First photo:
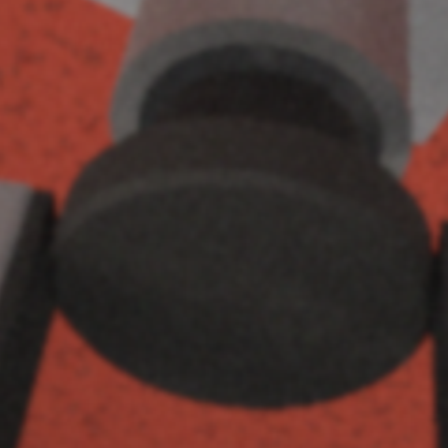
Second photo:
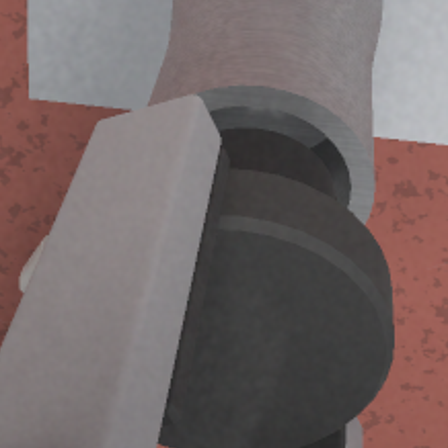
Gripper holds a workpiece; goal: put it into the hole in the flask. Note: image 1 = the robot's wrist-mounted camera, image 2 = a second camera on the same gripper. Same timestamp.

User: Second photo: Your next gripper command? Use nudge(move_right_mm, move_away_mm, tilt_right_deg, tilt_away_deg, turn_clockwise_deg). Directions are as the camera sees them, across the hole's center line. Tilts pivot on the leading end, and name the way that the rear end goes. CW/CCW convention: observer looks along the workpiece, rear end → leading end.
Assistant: nudge(0.0, 0.0, 0, 0, 0)
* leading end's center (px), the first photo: [257, 149]
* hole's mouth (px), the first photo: [259, 138]
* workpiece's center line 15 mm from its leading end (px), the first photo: [246, 243]
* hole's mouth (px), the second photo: [250, 187]
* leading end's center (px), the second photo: [249, 197]
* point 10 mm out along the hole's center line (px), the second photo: [242, 241]
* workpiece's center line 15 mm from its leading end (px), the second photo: [236, 284]
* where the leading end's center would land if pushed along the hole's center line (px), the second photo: [251, 187]
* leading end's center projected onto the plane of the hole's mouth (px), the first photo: [259, 138]
